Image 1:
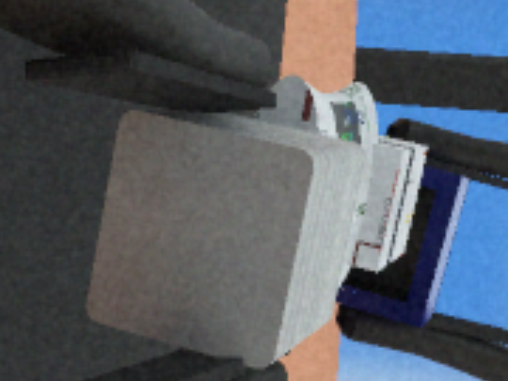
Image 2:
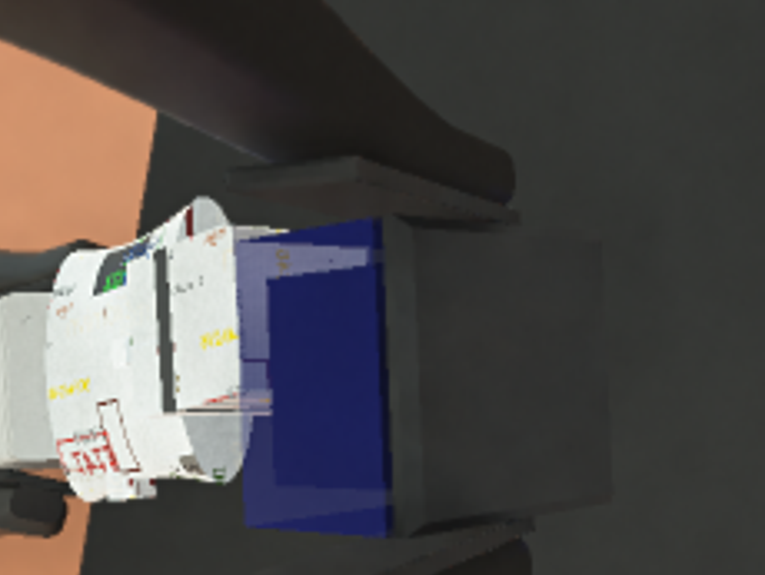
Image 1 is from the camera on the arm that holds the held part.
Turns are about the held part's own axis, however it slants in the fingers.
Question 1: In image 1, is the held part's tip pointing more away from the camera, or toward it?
away
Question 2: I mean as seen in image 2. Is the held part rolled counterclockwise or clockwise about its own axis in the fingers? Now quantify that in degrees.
17° counterclockwise
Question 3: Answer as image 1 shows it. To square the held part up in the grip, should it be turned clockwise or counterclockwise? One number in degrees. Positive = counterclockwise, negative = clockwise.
17
